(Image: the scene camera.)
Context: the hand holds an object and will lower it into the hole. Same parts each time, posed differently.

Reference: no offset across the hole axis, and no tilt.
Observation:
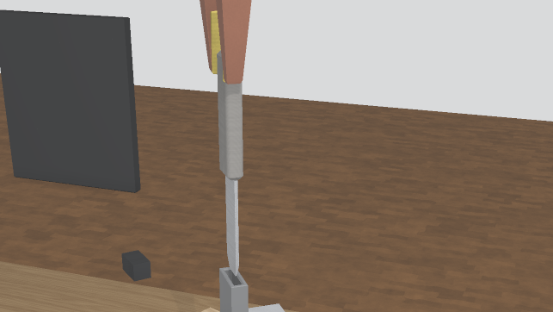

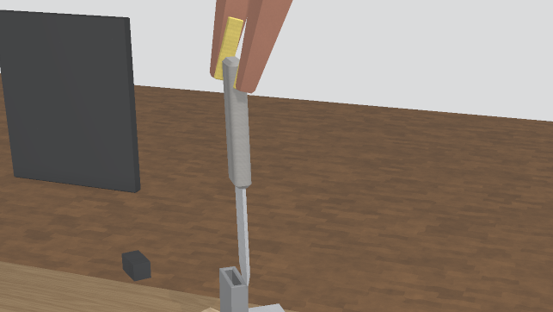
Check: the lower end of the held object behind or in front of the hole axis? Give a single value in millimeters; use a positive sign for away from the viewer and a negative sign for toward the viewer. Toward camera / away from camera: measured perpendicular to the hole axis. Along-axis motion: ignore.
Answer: -8.8

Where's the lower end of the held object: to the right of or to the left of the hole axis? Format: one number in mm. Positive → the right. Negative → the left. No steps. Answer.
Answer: 6.8

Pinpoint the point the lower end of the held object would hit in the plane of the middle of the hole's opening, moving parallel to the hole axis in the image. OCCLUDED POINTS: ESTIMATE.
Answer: [245, 282]

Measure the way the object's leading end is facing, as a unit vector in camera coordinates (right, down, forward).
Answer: [0.02, 0.93, 0.37]

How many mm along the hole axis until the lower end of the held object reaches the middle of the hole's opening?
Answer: 0.9 mm

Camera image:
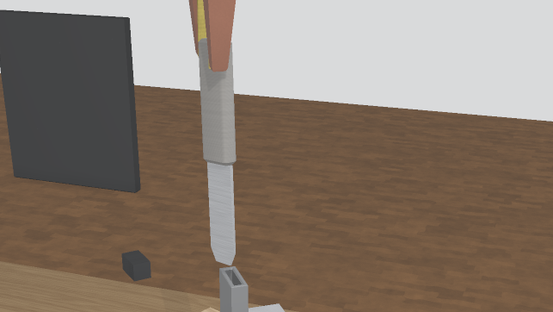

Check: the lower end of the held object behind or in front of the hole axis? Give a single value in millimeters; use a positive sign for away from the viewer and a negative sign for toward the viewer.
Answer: -1.1

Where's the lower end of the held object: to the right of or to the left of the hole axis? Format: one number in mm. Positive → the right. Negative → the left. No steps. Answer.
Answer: -5.3

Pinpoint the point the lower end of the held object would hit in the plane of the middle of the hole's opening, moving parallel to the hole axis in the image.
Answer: [224, 277]

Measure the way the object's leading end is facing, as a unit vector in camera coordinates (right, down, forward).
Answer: [0.01, 0.96, 0.29]

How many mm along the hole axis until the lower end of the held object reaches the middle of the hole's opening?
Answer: 9.0 mm

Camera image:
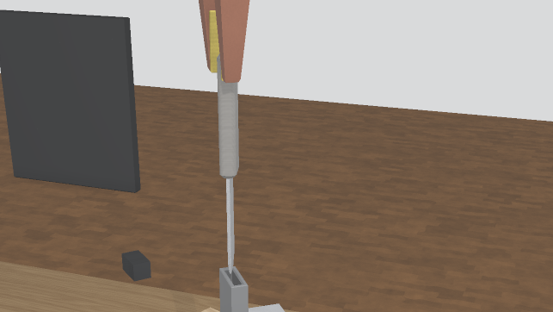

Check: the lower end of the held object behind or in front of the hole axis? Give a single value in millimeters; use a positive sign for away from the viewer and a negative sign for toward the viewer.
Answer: 3.5

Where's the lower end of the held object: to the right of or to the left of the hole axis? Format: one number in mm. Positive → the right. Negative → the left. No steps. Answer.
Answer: -1.0

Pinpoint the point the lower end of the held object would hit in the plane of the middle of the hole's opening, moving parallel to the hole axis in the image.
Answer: [231, 273]

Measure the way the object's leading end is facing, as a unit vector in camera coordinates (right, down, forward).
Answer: [-0.01, 0.93, 0.37]

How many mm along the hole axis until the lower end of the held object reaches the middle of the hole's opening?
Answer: 2.9 mm

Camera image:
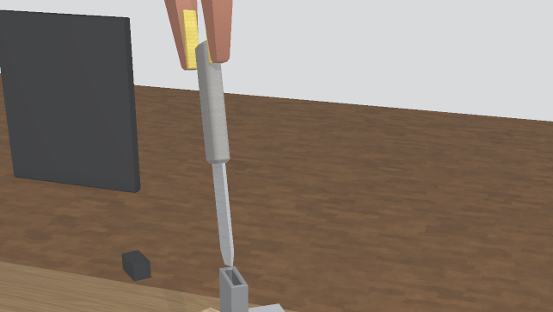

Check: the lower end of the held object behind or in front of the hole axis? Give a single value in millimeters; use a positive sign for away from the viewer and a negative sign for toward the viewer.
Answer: -3.4

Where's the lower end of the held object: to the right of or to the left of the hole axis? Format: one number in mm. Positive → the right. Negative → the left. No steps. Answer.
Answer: -2.5

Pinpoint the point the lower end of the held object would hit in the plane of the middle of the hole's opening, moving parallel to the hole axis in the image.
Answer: [228, 278]

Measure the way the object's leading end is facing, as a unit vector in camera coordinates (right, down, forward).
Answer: [0.09, 0.99, 0.11]

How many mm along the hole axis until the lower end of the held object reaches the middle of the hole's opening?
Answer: 8.6 mm

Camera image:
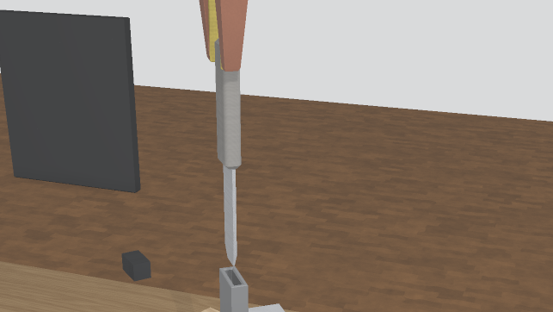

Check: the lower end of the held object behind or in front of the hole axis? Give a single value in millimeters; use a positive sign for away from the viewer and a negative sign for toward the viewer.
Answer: -0.1

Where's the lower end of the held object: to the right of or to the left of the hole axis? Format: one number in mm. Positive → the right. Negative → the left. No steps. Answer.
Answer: -1.1

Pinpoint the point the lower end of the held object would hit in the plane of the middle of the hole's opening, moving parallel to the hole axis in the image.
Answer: [231, 276]

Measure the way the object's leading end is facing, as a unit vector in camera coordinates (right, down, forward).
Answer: [-0.01, 0.93, 0.38]

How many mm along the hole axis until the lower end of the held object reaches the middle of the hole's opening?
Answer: 9.4 mm
